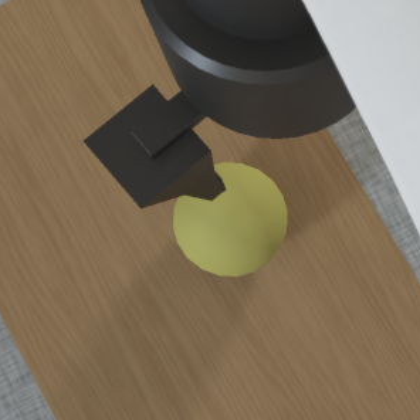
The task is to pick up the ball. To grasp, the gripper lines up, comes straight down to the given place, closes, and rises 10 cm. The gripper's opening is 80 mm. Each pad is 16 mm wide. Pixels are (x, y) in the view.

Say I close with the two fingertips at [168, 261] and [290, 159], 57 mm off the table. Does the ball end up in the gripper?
No.
